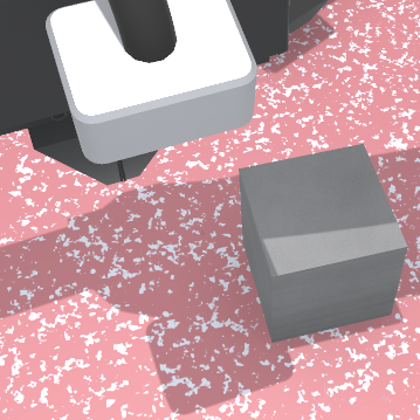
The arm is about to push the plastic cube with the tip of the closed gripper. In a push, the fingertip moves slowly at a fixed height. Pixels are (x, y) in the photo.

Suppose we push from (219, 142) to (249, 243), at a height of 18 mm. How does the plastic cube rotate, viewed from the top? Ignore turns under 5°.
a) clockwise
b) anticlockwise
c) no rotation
b

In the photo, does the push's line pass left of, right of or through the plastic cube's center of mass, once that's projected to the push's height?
Left of it

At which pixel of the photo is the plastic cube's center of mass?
(317, 244)

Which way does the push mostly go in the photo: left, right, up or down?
down
